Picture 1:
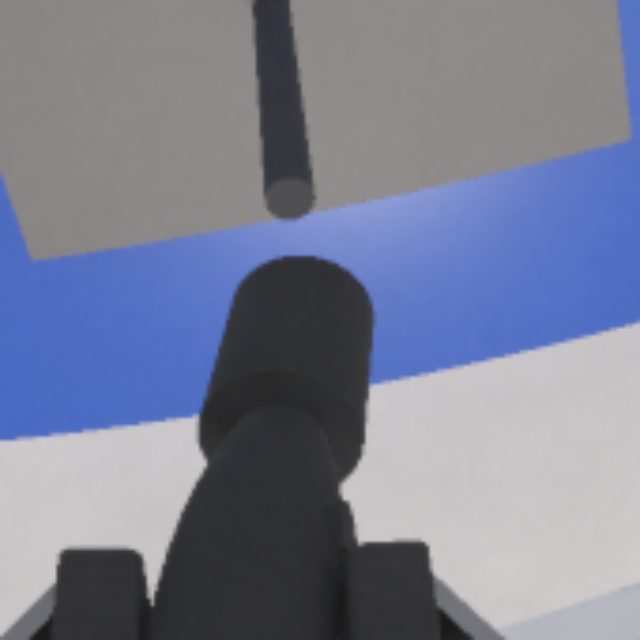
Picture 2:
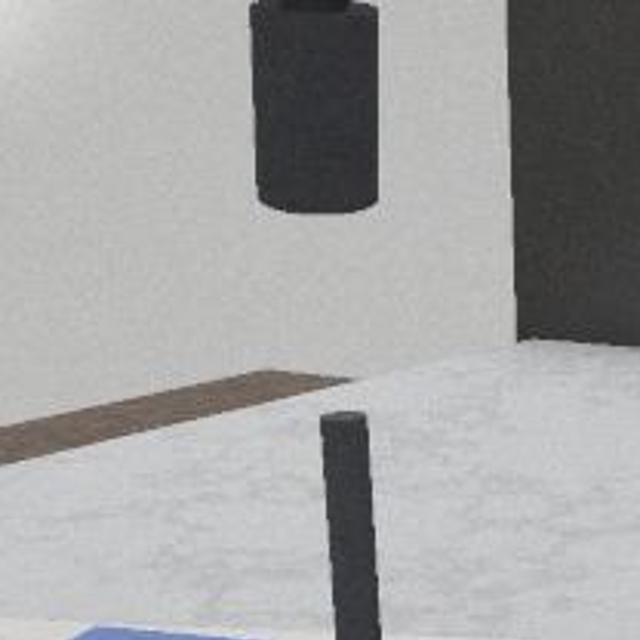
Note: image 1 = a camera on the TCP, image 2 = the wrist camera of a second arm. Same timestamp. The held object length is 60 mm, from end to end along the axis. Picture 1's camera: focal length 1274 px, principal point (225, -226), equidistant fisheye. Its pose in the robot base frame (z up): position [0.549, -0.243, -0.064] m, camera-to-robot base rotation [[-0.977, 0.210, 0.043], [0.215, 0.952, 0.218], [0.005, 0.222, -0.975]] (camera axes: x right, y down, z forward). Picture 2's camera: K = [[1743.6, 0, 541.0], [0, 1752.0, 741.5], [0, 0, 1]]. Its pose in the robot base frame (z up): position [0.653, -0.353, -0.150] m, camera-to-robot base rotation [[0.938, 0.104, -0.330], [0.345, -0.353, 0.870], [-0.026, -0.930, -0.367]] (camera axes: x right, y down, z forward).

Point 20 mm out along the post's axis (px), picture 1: (299, 302)
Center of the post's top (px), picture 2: (343, 415)
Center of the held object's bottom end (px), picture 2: (318, 200)
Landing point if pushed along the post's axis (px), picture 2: (333, 418)

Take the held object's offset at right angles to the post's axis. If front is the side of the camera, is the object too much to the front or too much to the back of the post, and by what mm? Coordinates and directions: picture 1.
Too much to the front, 2.1 mm.

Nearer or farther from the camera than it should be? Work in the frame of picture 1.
nearer
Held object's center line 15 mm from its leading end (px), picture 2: (315, 60)
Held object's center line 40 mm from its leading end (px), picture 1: (250, 595)
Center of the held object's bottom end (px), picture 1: (302, 315)
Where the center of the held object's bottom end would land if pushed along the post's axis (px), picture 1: (289, 184)
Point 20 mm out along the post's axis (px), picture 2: (331, 243)
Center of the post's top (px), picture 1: (290, 199)

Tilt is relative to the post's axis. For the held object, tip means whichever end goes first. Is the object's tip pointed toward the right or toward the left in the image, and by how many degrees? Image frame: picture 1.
Toward the right, 8°

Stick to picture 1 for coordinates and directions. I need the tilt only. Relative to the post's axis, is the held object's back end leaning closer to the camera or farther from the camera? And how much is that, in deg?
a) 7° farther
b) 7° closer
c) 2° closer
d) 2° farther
b

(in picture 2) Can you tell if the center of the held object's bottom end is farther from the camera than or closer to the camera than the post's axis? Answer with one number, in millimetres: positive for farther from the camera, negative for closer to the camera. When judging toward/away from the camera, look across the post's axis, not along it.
-1.6

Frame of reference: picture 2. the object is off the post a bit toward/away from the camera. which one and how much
toward, 1.6 mm
